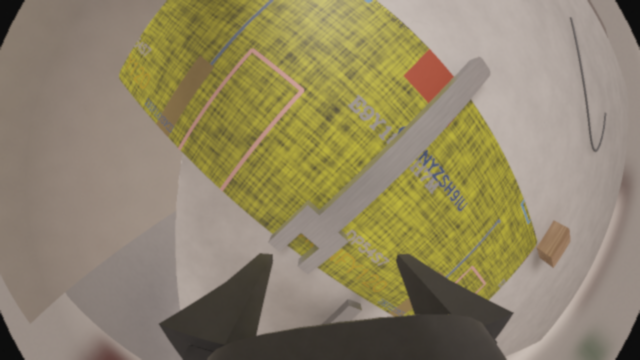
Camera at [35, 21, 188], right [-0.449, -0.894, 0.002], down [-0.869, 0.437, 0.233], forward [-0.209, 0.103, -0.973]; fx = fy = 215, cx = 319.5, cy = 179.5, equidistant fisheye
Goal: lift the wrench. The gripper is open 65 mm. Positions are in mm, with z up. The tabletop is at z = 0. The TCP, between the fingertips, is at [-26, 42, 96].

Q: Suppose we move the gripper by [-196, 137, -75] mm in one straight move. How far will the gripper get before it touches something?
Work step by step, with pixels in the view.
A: Path of the gripper's tip: [336, 259] to [301, 357]
Height above the table: 96 mm to 20 mm
Nothing is in the way.
Answer: All the way
